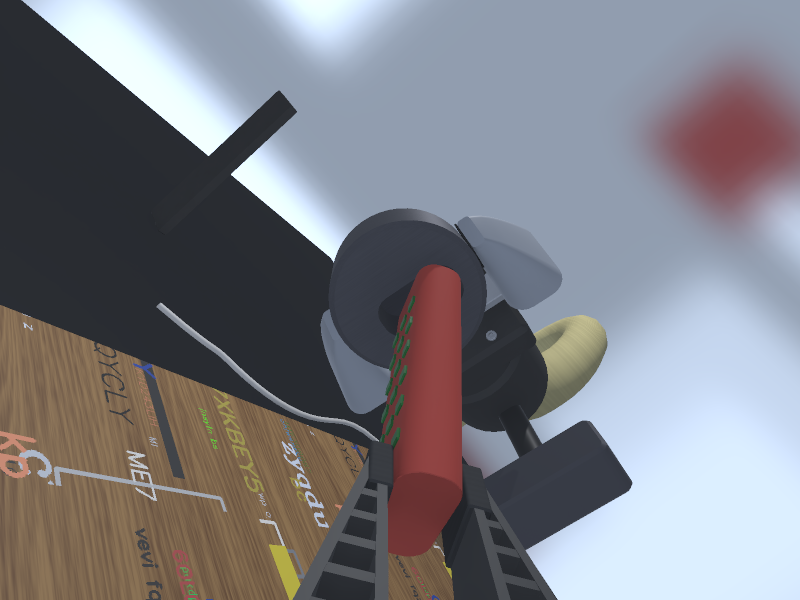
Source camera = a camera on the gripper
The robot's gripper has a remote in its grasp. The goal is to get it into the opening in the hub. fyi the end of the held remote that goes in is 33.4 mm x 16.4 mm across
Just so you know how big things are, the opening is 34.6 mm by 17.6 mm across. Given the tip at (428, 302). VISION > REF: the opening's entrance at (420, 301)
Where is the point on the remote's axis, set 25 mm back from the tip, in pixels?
(425, 344)
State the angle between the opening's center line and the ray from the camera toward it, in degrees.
20
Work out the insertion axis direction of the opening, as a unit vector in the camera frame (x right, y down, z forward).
[-0.05, -0.32, 0.95]
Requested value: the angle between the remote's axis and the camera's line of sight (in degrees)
34
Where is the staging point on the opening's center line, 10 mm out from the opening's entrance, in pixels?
(423, 310)
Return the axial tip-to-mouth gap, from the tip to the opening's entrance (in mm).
6
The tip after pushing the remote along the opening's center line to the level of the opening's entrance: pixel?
(427, 297)
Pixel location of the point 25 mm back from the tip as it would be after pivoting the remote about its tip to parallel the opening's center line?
(437, 327)
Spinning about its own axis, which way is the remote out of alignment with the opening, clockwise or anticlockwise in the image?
It's out anticlockwise.
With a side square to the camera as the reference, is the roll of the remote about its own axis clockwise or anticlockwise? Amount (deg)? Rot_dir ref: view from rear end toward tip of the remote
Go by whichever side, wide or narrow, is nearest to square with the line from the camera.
17 deg clockwise
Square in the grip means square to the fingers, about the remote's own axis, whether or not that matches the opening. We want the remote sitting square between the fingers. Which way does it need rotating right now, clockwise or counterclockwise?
It needs rotating counterclockwise, by 3°.
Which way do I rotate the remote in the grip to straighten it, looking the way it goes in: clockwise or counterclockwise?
counterclockwise
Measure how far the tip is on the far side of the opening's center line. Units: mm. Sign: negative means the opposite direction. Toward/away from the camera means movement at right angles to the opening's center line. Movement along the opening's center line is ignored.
-1
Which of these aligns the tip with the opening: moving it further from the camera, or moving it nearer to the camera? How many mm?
1 mm further
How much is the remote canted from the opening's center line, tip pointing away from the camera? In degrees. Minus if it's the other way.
-12
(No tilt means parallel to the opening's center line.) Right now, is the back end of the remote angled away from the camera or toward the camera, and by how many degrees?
Away from the camera, 12 degrees
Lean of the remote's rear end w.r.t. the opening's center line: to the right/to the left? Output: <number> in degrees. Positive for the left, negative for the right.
+13
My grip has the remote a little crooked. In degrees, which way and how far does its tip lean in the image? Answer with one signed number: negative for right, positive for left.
-13°
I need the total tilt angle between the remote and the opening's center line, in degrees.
18
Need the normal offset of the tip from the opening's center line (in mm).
3
